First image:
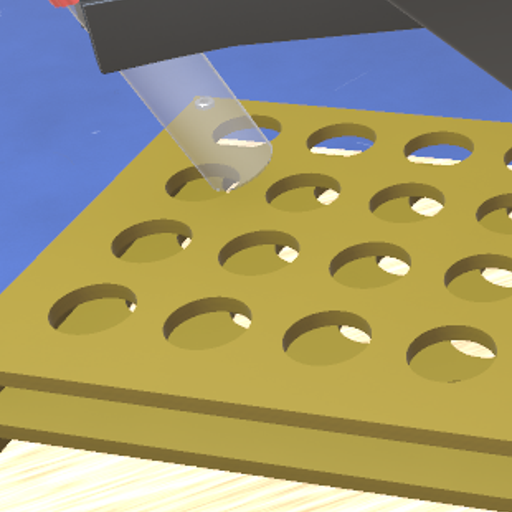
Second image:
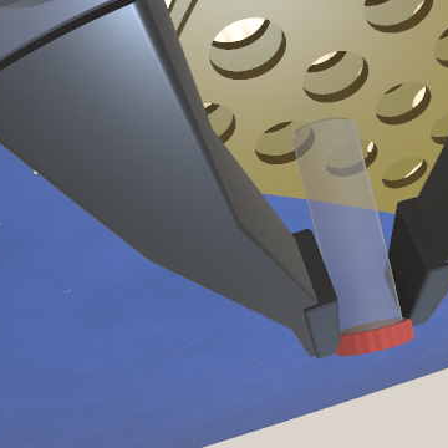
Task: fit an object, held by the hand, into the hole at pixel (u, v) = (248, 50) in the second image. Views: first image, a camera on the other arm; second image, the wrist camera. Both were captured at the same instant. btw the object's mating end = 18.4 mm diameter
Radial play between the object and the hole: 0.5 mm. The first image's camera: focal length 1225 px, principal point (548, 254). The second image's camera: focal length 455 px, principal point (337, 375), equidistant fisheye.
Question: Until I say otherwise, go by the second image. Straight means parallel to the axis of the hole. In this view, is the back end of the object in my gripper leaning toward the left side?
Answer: Yes

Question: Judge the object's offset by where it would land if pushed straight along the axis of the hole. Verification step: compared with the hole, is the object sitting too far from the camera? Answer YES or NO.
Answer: YES

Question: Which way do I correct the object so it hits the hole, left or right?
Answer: left

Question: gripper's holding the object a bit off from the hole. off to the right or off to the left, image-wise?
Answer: to the right

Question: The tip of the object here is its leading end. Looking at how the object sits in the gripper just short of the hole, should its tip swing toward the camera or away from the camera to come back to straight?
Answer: Its tip should swing 22.4° away from the camera.

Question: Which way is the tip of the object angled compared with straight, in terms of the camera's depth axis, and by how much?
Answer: Toward the camera, 22.4°
